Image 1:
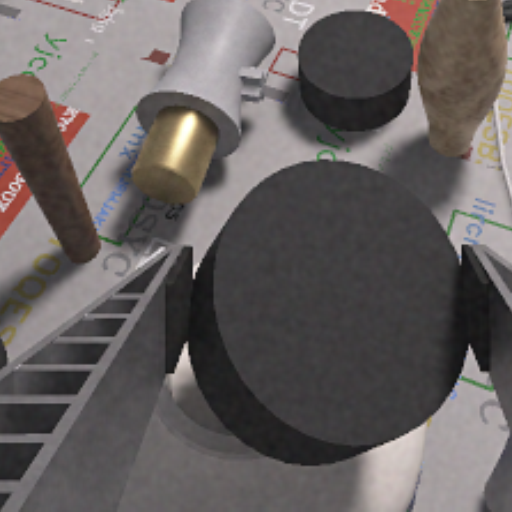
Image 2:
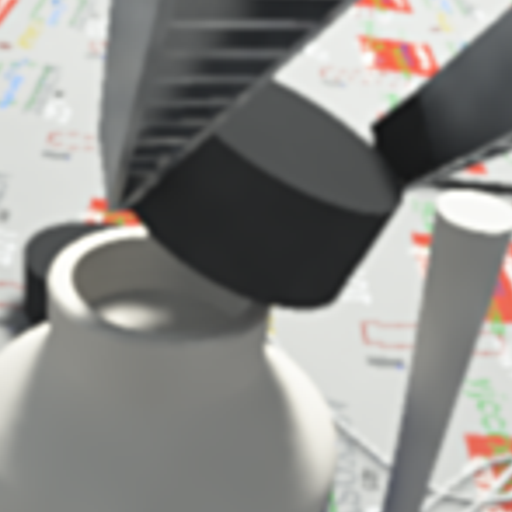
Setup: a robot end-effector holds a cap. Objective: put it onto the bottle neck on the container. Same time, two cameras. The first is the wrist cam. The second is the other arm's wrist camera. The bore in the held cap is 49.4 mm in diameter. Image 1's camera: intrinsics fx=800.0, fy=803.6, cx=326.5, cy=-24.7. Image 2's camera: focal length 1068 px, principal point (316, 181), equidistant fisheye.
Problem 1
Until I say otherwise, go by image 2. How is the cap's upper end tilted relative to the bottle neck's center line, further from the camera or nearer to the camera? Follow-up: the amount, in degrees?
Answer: Further, 1°

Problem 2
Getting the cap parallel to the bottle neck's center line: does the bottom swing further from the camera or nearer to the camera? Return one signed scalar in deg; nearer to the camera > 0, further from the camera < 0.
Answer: -1

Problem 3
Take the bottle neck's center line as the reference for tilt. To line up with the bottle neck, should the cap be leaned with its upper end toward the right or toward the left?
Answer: Its upper end should be leaned toward the left.

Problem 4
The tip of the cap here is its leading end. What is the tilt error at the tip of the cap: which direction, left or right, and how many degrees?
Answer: Left, 22°

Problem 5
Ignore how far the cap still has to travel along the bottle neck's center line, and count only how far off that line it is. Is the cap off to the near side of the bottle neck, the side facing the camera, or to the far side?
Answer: far

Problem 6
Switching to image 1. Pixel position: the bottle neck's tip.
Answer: (246, 342)

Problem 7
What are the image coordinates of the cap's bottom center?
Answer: (306, 323)

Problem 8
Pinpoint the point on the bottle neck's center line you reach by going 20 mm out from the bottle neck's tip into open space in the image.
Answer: (238, 303)

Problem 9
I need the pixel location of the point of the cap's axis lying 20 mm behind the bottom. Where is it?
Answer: (338, 295)

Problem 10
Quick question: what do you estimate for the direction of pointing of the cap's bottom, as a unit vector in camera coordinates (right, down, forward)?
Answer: [-0.34, 0.59, 0.73]

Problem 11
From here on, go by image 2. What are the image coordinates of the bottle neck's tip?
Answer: (162, 279)

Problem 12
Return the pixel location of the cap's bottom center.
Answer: (232, 227)

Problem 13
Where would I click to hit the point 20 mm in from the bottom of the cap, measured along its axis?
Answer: (279, 150)

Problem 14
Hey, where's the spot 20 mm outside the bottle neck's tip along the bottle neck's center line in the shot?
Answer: (169, 195)

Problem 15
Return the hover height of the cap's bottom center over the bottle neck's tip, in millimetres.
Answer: 12.0 mm

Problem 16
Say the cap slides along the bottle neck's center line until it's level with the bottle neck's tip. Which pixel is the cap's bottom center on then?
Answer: (226, 276)

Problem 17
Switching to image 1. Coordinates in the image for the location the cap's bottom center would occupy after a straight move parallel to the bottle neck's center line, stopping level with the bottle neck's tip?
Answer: (308, 345)
